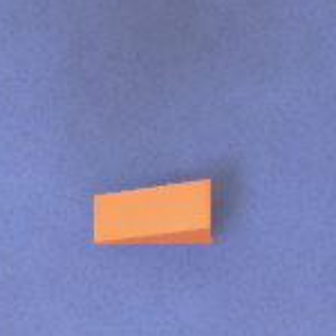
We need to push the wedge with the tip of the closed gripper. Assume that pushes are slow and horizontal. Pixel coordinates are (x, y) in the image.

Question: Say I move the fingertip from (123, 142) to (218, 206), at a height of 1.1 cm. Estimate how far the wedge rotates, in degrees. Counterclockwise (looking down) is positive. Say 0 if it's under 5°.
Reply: -19
